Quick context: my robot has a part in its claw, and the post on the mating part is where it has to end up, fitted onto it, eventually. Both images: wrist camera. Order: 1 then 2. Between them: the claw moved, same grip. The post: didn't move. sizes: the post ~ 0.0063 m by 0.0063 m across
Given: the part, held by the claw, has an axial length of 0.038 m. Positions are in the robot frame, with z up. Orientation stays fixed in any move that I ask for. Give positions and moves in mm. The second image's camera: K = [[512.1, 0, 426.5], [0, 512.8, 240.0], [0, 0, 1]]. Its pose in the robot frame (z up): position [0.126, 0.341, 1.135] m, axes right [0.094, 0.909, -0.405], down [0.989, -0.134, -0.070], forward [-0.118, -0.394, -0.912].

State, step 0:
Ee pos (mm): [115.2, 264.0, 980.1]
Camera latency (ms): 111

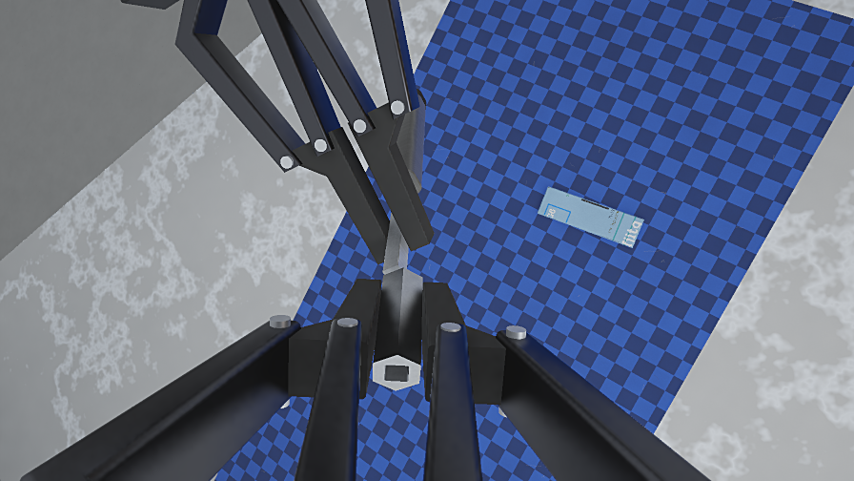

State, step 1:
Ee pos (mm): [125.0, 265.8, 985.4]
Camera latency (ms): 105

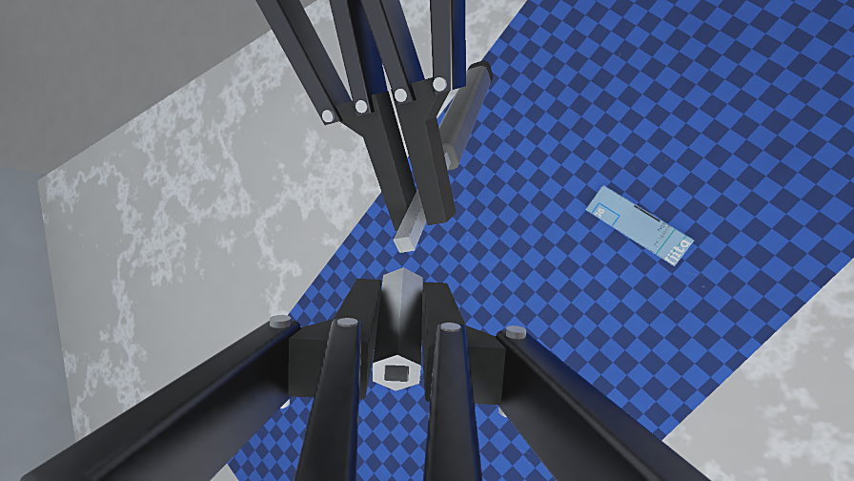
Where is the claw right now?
[125.0, 265.8, 985.4]

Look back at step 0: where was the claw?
[115.2, 264.0, 980.1]
